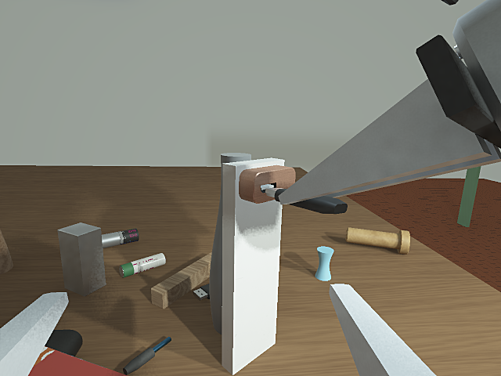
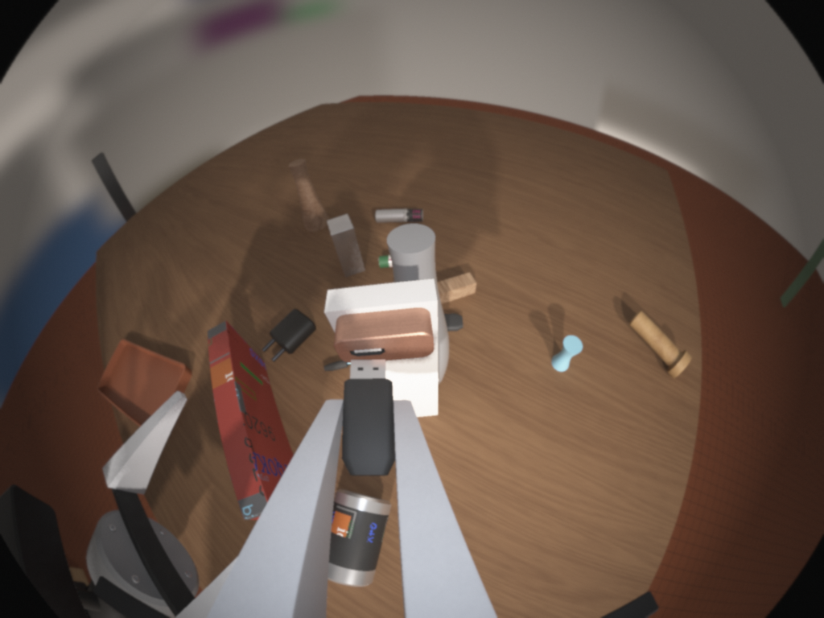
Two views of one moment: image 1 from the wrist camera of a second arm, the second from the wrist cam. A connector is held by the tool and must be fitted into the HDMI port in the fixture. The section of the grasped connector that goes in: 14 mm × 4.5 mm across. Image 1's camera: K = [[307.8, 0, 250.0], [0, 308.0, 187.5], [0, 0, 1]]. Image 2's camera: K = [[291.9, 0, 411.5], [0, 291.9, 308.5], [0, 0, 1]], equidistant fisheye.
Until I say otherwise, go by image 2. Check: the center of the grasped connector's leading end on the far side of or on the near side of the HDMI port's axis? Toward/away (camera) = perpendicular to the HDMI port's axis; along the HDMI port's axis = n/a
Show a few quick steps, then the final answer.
Image 2: tip at (368, 362), HDMI port at (367, 352)
Image 1: tip at (272, 191), HDMI port at (268, 187)
Let g be the gap along the axis, d the offset away from image 2's camera, and s the offset to the right in image 2
s ≈ 0.4 mm
In image 2 it looks 3.8 mm out along the axis: 0.87 g + 0.5 d = 3.8
In image 1 it looks 1.7 mm across the axis (down is positive): 1.0 d - 0.09 s = 1.7
Solving: g = 3.4 mm, d = 1.7 mm
Final answer: Far side
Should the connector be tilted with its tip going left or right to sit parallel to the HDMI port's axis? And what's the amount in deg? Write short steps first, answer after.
Tip at (368, 362)
30 mm back along its center line: (368, 433)
If it were straight, that would be at (368, 433)
The difference has a component of 0.0 px right
At about 2.75 px/mm, that's 0.0 / 2.75 = 0.0 mm
Its rear end leans asin(0.0 / 30) = 0° that way
Final answer: 0°
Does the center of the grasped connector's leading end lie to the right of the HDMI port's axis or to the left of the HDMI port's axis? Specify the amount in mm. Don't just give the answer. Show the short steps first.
Tip at (368, 362), HDMI port at (367, 352)
Gap along the axis ≈ 3.4 mm
Pushed straight in, it lands at (368, 354)
Its miss has a component of 0.9 px right
Scale that way ≈ 2.42 px/mm
Offset = 0.9 / 2.42 = 0.4 mm
Final answer: 0.4 mm right
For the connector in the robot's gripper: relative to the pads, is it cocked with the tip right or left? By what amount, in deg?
1° left
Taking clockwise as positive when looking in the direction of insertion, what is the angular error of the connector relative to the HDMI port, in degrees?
8°
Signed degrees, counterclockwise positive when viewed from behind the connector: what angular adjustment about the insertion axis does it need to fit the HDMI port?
+8
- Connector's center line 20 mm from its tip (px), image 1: (299, 198)
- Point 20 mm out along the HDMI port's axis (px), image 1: (294, 194)
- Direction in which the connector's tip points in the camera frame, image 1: [-0.70, -0.18, 0.69]
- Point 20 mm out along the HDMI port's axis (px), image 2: (367, 398)
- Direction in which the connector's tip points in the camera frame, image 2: [-0.06, -0.78, 0.62]
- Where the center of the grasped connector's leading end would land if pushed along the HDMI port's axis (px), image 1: (268, 190)
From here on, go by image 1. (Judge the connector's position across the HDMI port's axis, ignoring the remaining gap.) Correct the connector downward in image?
No
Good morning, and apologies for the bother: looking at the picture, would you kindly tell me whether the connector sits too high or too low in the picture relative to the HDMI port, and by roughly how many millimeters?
Too low, by 1.7 mm
